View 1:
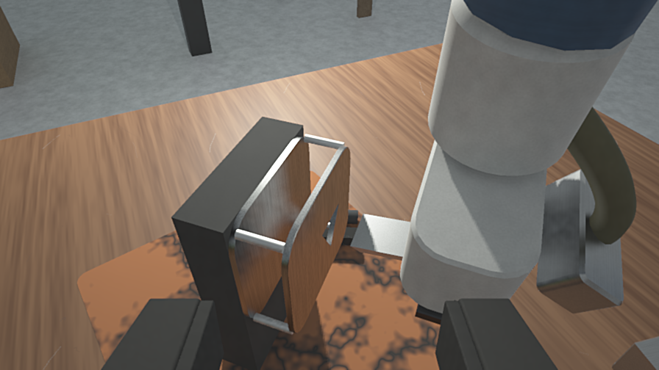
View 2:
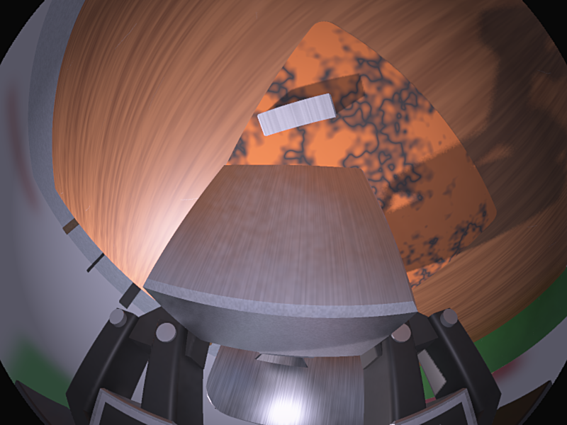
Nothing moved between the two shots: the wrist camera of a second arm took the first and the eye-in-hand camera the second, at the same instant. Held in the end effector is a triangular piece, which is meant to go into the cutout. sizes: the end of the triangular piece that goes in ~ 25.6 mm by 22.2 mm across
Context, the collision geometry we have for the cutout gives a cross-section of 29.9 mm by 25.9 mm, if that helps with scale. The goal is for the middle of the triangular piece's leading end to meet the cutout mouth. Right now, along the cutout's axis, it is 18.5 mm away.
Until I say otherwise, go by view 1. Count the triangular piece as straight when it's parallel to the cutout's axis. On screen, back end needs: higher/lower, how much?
Lower, 4°

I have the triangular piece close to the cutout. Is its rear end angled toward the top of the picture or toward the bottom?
Top

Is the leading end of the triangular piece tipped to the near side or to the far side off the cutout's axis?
Far side

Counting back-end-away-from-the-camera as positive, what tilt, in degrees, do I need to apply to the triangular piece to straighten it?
5 degrees

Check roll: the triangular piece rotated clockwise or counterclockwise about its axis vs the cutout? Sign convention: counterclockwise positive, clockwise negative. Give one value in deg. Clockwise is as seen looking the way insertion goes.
+4

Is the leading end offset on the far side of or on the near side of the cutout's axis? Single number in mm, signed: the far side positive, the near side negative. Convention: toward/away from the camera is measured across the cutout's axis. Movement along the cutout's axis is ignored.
-2.6

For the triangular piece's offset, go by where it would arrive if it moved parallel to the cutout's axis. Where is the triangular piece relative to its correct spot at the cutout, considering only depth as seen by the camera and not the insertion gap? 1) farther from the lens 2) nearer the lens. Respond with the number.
2
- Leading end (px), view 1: (357, 237)
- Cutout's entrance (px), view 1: (330, 228)
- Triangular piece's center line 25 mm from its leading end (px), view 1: (398, 245)
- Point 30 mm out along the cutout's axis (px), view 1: (377, 240)
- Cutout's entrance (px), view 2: (283, 350)
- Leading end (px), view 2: (288, 342)
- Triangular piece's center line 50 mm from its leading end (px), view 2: (286, 299)
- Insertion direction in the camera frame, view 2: [0.01, 0.85, 0.53]
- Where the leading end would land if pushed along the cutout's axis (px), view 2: (287, 353)
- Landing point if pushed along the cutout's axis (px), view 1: (329, 229)

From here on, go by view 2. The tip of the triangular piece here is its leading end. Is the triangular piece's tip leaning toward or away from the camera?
It's leaning away from the camera.

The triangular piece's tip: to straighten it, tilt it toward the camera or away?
Toward, by 7°.
